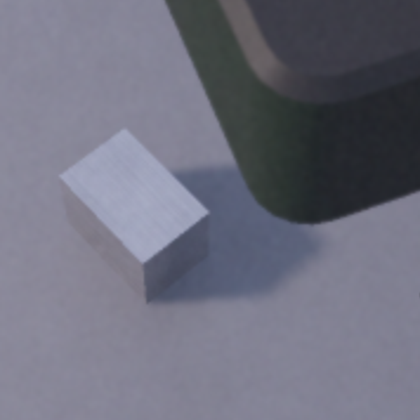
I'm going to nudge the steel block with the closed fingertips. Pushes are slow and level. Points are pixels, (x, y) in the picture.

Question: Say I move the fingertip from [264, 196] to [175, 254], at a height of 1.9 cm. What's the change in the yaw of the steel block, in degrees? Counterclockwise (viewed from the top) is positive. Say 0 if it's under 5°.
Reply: -30
